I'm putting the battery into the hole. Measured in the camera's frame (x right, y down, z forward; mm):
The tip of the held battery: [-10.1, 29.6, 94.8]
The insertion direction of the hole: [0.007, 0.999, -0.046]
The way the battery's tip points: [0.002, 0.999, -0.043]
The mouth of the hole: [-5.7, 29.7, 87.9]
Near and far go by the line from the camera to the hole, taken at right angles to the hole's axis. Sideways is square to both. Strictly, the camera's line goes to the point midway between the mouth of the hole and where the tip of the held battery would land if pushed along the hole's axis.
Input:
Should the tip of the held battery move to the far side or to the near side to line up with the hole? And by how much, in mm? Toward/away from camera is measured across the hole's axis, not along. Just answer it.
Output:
near side, 7.3 mm
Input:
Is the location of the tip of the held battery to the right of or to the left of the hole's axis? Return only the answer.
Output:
left
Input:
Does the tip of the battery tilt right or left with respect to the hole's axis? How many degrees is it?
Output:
left, 0.2 degrees
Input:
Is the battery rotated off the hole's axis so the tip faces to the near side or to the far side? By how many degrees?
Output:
far side, 0.2 degrees
